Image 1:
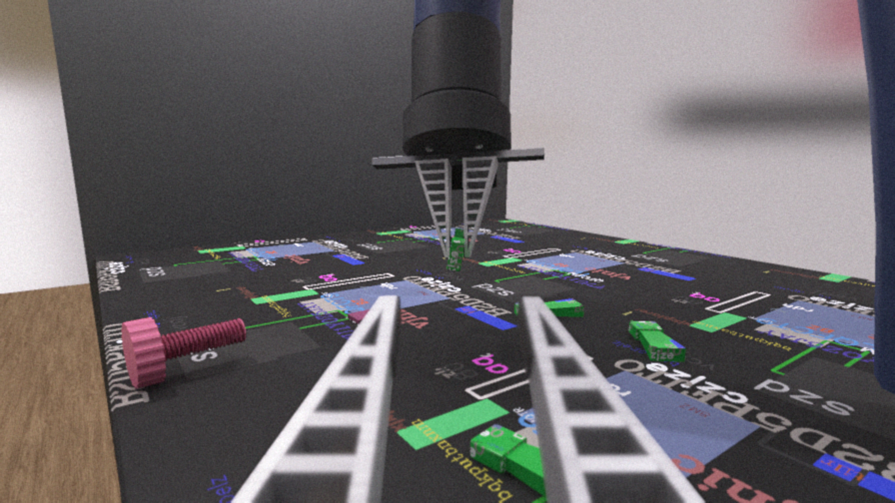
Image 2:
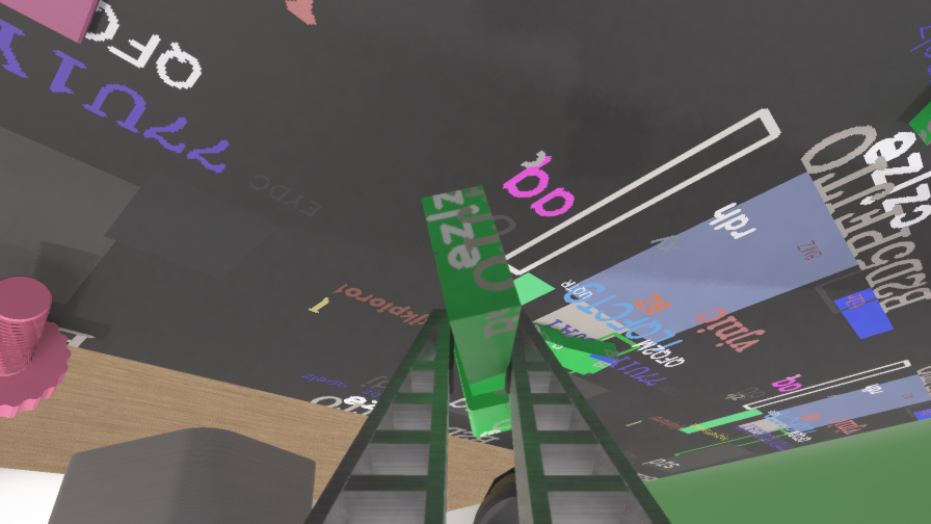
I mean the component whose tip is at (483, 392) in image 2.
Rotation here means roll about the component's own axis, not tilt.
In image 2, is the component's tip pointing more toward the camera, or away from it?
Away
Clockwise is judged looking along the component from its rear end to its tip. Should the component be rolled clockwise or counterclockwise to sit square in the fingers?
Clockwise
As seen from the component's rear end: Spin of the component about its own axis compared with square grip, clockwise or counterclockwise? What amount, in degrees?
12 deg counterclockwise
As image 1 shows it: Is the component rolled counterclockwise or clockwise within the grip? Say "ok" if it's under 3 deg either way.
Clockwise
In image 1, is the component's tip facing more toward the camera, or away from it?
Toward
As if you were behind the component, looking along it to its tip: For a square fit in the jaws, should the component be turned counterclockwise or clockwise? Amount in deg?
12 deg clockwise
